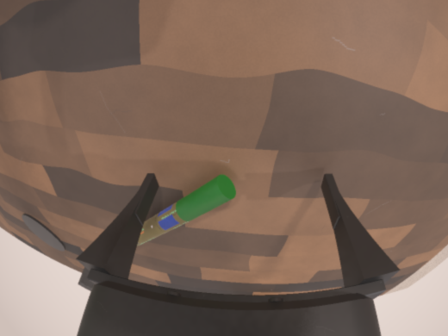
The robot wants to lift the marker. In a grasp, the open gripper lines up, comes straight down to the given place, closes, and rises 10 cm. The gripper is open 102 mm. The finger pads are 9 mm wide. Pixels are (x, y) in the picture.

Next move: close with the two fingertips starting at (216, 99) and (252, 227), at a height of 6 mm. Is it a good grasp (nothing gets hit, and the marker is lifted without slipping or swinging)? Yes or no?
No
